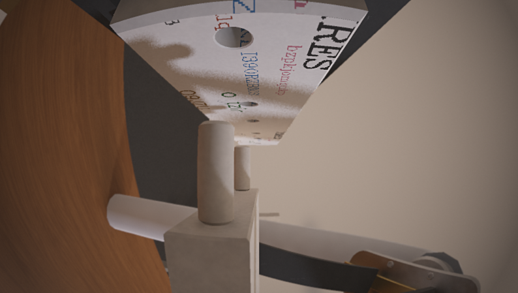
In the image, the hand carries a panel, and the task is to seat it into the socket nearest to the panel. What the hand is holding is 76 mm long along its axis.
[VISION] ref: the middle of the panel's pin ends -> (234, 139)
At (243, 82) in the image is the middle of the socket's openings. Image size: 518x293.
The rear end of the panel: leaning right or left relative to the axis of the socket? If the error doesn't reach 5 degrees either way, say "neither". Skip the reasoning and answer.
neither
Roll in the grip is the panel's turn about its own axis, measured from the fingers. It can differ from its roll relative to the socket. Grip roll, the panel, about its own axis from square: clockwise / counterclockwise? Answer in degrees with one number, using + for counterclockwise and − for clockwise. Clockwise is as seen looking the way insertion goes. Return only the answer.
+23
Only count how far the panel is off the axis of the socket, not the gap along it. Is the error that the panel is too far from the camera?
Yes
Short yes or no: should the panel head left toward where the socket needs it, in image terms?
No
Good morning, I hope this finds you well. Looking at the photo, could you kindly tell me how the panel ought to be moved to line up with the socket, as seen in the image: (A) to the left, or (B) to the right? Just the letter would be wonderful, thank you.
B
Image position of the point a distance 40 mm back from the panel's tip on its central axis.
(236, 283)
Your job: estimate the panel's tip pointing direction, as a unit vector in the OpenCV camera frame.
[0.00, -0.99, 0.14]
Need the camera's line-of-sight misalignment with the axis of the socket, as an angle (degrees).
67 degrees
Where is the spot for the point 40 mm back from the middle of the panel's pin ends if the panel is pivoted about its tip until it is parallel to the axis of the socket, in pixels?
(236, 283)
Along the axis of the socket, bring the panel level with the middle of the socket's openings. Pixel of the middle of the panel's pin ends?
(235, 85)
